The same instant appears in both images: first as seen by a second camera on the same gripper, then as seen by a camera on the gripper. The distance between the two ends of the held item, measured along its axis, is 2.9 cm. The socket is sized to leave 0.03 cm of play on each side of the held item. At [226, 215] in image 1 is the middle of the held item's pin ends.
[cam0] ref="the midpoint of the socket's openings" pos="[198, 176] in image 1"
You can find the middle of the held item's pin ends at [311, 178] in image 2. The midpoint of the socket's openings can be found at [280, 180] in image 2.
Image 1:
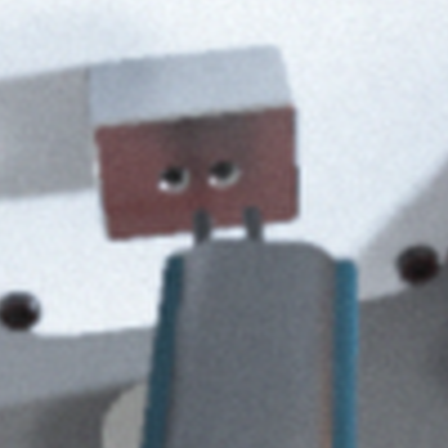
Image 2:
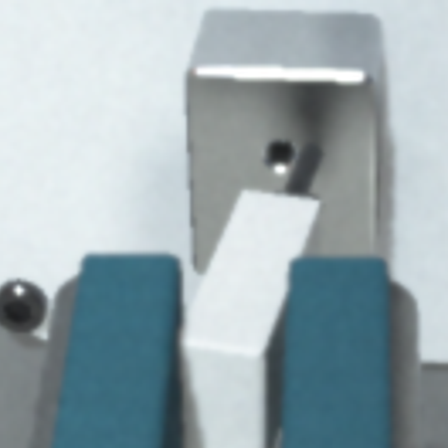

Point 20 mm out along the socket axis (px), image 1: [219, 306]
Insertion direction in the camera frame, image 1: [-0.18, -0.56, 0.81]
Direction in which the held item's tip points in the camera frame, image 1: [-0.13, -0.44, 0.89]
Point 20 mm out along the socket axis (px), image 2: [254, 323]
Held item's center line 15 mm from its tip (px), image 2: [267, 290]
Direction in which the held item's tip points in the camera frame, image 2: [0.20, -0.49, 0.85]
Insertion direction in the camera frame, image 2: [0.06, -0.46, 0.88]
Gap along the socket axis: 3 mm
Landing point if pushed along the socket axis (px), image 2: [314, 158]
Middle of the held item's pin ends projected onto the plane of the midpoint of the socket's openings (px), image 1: [222, 195]
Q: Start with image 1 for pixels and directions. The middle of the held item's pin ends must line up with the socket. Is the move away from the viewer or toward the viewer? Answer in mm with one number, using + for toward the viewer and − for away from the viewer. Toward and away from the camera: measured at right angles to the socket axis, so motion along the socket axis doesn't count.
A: +3
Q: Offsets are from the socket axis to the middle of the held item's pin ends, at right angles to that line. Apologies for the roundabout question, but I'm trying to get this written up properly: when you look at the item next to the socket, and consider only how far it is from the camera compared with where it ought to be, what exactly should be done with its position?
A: Move it closer to the camera
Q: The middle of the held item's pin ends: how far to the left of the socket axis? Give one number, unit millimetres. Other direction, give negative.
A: -2
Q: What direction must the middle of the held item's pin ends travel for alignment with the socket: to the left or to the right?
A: Left
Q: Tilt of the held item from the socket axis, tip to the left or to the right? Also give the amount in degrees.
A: 2 degrees right
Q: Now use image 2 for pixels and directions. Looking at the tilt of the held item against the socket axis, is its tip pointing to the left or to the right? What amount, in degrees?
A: 7 degrees right
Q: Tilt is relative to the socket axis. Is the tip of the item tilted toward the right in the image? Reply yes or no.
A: yes
